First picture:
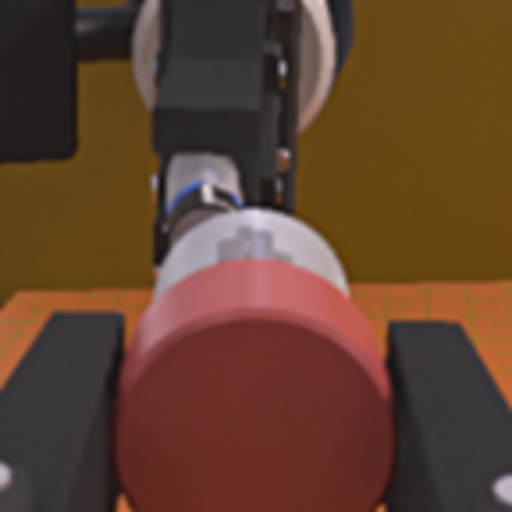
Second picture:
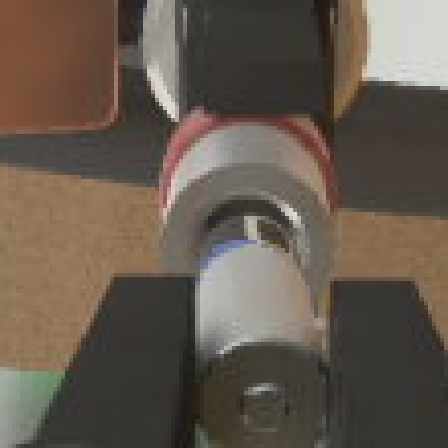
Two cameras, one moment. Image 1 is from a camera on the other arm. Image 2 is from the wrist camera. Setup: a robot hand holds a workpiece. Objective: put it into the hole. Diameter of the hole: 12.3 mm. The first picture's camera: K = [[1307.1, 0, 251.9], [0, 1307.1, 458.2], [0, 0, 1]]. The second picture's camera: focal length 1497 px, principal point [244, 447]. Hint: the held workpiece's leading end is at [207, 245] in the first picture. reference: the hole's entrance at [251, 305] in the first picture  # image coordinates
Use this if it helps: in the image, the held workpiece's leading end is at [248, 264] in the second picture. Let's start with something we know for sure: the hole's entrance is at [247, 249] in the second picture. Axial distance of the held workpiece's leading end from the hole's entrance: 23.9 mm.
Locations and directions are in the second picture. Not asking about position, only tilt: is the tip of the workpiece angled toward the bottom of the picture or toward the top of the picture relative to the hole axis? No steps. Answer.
down
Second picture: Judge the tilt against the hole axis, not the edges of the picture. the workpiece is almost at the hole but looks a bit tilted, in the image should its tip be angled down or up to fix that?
its tip should be angled up.
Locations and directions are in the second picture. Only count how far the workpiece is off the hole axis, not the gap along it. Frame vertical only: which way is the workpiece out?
Toward the top
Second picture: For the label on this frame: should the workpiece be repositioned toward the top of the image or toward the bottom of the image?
Bottom
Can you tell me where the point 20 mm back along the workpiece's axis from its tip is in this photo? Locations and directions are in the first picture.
[204, 210]
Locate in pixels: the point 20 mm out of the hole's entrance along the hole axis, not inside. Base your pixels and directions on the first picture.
[249, 254]
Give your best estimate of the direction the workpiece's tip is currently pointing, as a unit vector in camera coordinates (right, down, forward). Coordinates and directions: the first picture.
[0.05, 0.39, -0.92]
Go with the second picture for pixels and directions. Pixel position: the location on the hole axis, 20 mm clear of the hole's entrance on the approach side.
[247, 301]
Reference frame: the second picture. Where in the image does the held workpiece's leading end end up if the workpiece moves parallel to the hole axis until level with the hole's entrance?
[248, 206]
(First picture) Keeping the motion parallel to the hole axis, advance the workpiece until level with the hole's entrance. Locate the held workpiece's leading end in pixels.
[202, 305]
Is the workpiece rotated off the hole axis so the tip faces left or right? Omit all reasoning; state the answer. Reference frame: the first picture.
right
